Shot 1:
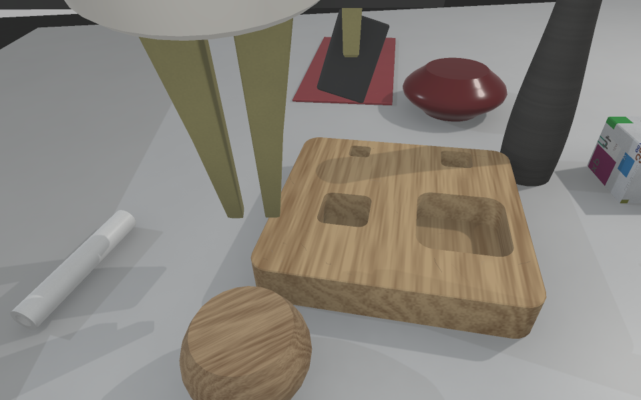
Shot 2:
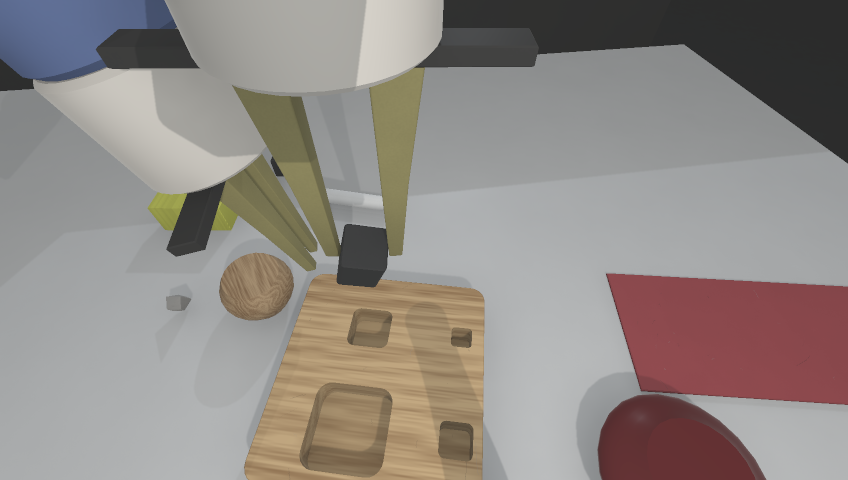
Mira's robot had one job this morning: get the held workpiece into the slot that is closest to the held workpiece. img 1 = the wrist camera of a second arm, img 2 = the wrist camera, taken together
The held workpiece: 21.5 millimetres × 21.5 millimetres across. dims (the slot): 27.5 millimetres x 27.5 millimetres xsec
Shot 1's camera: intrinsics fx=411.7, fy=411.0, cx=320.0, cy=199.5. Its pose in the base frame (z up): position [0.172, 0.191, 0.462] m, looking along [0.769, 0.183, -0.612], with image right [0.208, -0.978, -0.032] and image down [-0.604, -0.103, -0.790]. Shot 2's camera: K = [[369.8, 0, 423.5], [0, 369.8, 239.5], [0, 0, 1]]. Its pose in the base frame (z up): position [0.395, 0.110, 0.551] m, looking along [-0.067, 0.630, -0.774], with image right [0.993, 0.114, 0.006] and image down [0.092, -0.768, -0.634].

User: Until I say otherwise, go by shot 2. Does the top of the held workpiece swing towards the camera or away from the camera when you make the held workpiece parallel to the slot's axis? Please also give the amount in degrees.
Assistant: away, 21.4°

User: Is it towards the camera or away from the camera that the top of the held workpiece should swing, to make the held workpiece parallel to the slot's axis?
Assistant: away

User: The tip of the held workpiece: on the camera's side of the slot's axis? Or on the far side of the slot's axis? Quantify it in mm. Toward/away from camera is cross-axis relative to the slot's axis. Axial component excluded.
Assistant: far side, 2.4 mm

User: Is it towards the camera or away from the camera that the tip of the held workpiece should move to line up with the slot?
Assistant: towards

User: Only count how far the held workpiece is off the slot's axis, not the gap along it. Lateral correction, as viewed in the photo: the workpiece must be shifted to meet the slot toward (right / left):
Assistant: Left

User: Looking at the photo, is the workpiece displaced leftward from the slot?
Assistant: No

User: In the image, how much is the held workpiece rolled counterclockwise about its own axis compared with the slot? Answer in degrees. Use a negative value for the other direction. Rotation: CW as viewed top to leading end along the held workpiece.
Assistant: 7.7

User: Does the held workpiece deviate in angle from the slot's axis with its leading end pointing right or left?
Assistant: left
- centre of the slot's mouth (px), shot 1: (344, 208)
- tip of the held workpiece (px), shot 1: (339, 92)
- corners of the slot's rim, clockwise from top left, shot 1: (325, 191), (372, 196), (366, 228), (315, 222)
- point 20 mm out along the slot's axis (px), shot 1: (345, 179)
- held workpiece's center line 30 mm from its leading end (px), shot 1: (361, 24)
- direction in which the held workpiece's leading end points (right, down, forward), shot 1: [-0.29, 0.87, 0.39]
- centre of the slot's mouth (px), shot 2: (370, 327)
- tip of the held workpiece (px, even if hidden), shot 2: (358, 267)
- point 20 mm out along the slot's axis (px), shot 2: (366, 313)
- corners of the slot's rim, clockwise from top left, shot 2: (355, 307), (393, 311), (386, 348), (345, 344)
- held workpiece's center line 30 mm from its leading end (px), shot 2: (364, 248)
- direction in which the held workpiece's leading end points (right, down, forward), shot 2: [-0.26, 0.35, 0.90]
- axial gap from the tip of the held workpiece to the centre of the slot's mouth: 67.5 mm
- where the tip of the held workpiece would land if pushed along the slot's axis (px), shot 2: (371, 323)
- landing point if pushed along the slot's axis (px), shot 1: (340, 208)
